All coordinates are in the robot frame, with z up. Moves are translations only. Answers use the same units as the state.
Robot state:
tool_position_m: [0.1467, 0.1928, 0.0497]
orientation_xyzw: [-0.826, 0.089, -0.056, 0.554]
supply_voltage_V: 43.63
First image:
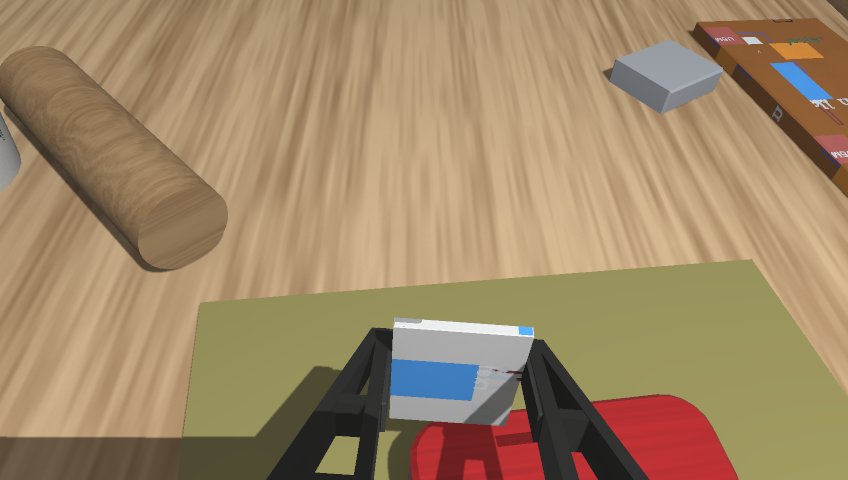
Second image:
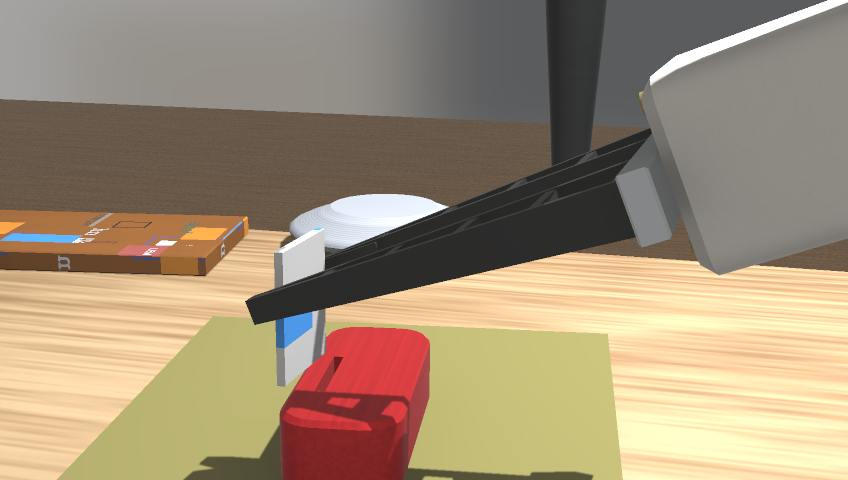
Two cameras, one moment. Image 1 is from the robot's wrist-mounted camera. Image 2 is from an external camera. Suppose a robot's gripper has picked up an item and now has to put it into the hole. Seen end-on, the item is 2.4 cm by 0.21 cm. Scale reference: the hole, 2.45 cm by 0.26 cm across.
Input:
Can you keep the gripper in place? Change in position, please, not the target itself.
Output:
[0.0000, 0.0000, 0.0000]
